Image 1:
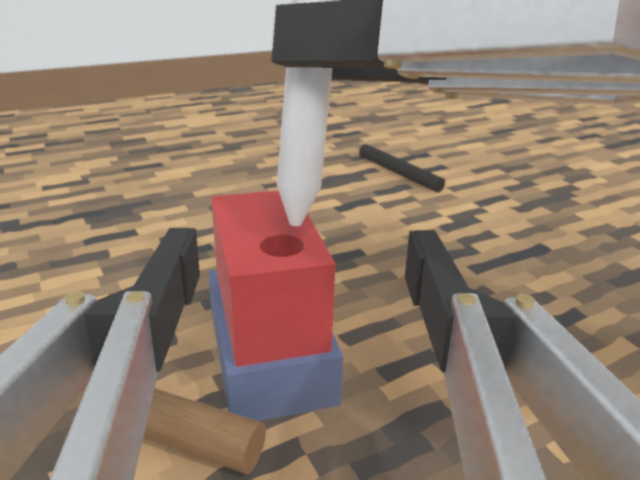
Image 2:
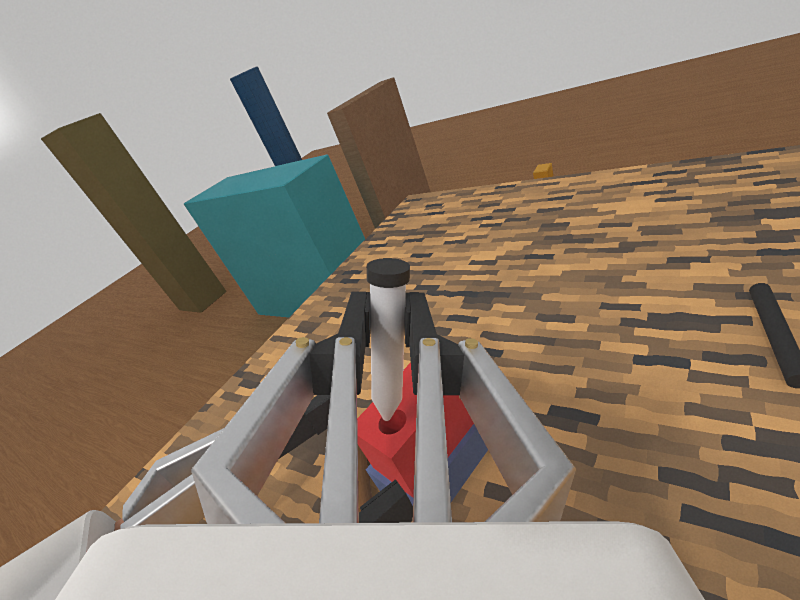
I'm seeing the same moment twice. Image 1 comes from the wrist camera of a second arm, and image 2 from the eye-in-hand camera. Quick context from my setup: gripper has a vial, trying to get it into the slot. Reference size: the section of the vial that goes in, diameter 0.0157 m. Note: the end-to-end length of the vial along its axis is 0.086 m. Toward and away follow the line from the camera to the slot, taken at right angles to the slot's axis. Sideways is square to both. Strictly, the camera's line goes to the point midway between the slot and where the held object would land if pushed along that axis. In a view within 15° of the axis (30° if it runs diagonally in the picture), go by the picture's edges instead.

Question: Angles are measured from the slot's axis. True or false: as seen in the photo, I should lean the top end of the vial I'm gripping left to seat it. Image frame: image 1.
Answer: True
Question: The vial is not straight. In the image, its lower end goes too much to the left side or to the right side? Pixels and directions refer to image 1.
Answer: left
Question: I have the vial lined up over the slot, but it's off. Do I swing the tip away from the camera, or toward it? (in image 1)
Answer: Away from the camera.
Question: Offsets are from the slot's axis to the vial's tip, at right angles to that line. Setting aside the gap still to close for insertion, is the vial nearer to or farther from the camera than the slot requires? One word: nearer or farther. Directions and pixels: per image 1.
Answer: nearer
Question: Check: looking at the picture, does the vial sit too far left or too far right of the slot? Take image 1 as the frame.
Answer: Too far right
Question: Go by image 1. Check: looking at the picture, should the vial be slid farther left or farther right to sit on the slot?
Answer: Farther left
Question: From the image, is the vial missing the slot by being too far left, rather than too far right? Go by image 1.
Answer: No
